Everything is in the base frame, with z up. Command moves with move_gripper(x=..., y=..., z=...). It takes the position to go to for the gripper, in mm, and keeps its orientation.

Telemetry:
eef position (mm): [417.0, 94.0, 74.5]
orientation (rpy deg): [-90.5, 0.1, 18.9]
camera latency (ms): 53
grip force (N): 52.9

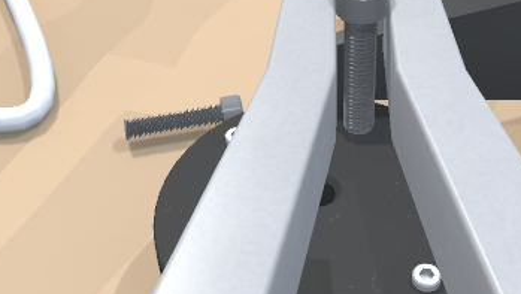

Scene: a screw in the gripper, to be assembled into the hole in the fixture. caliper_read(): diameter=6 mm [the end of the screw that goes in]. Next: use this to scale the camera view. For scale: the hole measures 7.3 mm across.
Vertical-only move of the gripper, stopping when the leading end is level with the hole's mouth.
move_gripper(x=417.0, y=94.0, z=47.2)
